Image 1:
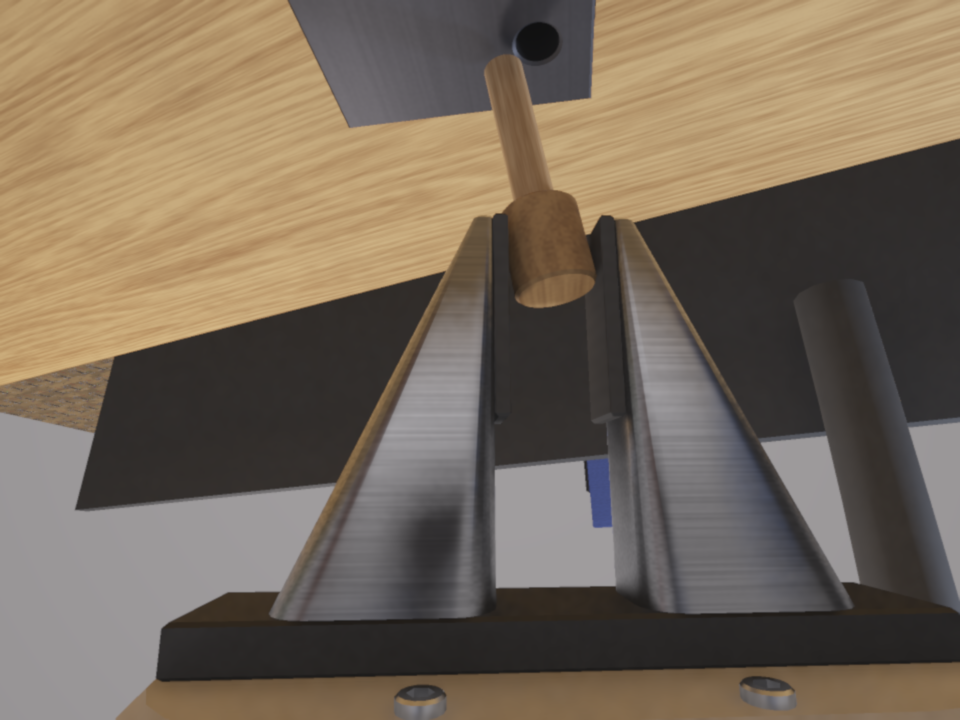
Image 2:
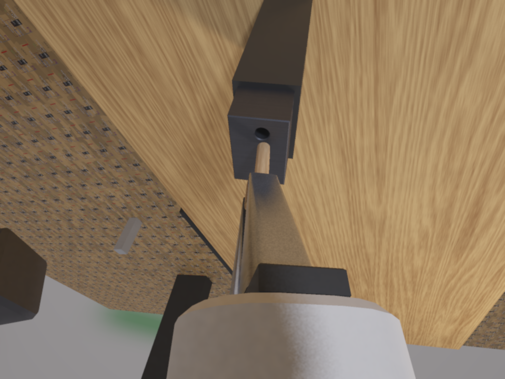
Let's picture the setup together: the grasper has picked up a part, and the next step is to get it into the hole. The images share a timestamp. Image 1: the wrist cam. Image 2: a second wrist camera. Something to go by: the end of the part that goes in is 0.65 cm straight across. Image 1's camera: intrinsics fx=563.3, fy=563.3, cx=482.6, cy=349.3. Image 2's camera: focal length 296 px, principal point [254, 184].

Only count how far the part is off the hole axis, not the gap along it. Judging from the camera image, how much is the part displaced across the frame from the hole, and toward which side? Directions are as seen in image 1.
6.1 mm toward the left

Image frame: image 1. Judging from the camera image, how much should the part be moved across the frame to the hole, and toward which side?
6.1 mm toward the right

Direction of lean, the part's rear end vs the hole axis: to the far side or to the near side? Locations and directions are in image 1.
far side

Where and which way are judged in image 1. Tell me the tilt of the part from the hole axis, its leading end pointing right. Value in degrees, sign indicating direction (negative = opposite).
-9

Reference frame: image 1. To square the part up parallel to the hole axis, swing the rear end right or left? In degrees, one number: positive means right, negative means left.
-9

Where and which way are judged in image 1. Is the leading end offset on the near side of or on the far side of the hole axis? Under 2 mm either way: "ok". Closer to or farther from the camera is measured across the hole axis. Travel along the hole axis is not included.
ok

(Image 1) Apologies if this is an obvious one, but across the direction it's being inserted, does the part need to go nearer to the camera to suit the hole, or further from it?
nearer
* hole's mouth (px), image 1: [537, 44]
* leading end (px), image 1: [502, 66]
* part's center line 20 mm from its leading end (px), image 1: [526, 165]
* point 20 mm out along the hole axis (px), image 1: [544, 137]
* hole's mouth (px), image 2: [261, 134]
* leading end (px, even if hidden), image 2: [263, 146]
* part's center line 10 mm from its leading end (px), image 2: [262, 158]
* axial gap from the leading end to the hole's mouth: 2.4 mm
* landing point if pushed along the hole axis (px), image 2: [264, 143]
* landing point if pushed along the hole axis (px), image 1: [501, 56]

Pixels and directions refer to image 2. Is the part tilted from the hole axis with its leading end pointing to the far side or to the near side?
far side

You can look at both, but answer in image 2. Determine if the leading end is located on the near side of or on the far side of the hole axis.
far side
